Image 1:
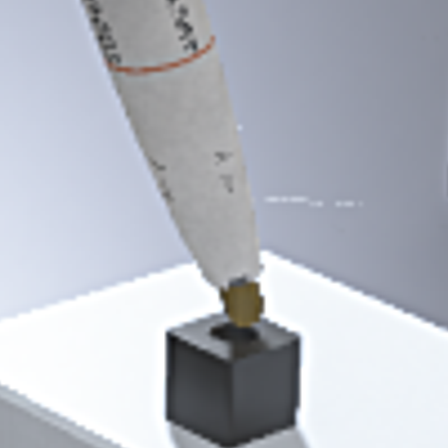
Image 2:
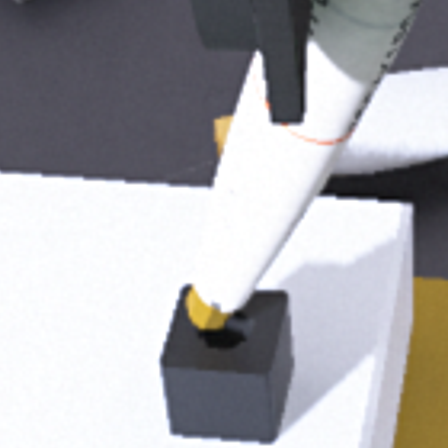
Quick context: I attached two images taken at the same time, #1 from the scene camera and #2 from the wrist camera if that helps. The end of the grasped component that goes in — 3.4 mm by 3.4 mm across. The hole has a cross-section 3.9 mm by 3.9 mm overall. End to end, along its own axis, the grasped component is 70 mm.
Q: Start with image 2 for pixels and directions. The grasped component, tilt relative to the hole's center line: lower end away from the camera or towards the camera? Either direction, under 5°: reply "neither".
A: Away
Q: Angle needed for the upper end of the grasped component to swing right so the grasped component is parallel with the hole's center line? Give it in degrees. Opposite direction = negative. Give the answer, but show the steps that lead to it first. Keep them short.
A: Lower end at (206, 315)
30 mm back along its center line: (320, 60)
If it were straight, that would be at (167, 4)
The difference has a component of 143.9 px right
At about 15.4 px/mm, that's 143.9 / 15.4 = 9.3 mm
Its upper end leans asin(9.3 / 30) = 18° that way, so its lower end points left
=> -18
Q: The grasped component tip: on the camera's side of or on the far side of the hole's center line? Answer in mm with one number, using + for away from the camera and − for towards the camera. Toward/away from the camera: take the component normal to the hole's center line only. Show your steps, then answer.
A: Image 2: lower end at (206, 315), hole at (224, 327)
Image 1: lower end at (248, 318), hole at (234, 333)
Let g be the gap along the axis, d the offset away from image 2's camera, and s the offset to the right in image 2
s ≈ -1.3 mm
In image 2 it looks 1.1 mm out along the axis: 0.67 g + 0.74 d + 0.01 s = 1.1
In image 1 it looks 1.3 mm out along the axis: 0.92 g - 0.2 d - 0.35 s = 1.3
Solving: g = 1.0 mm, d = 0.6 mm
=> 0.6
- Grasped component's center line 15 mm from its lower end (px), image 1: (200, 173)
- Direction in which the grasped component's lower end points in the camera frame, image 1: [0.28, 0.77, 0.57]
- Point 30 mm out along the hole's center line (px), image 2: (189, 19)
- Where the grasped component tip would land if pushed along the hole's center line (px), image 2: (207, 324)
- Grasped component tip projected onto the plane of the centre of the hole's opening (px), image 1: (248, 329)
